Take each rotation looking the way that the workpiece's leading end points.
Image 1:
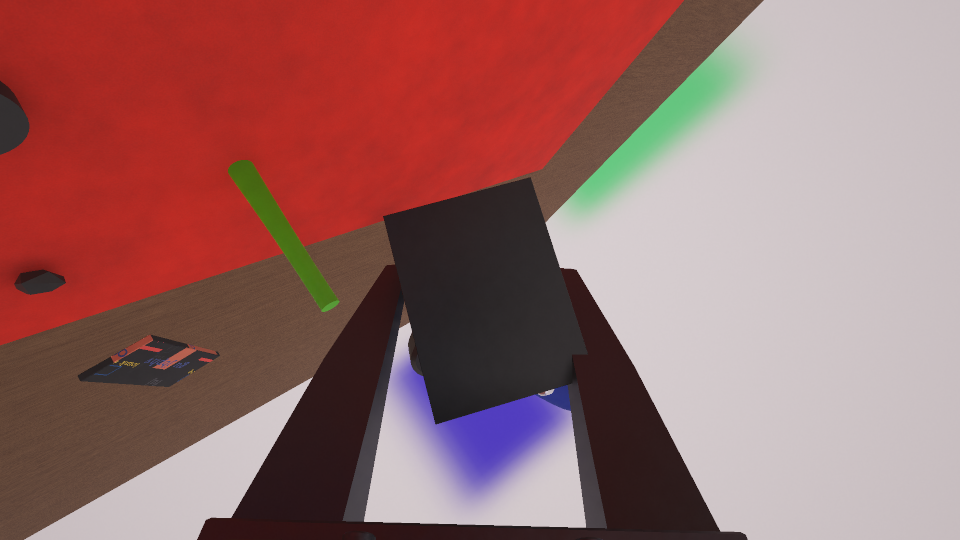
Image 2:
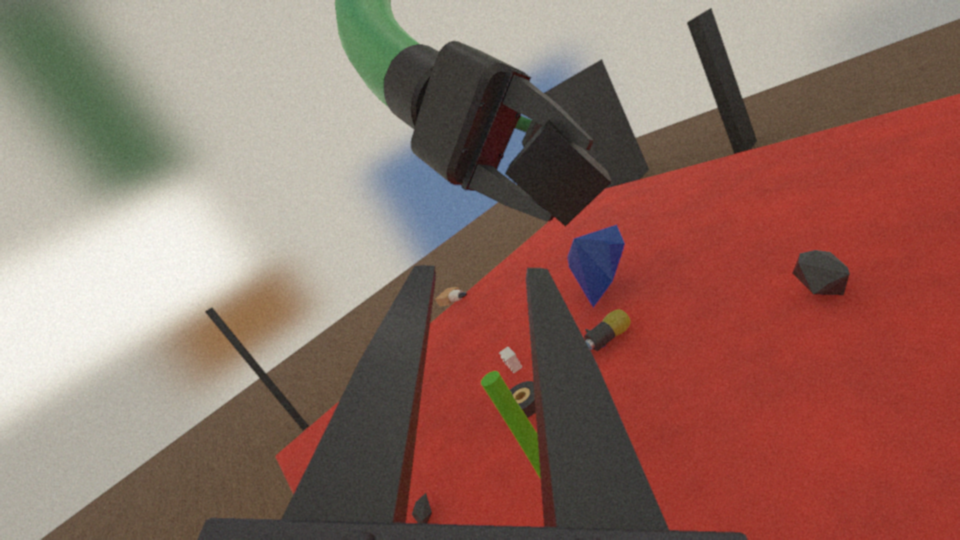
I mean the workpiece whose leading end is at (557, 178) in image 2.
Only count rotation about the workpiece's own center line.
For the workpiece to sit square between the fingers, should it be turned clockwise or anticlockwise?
clockwise
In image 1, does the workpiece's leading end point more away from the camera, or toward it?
away
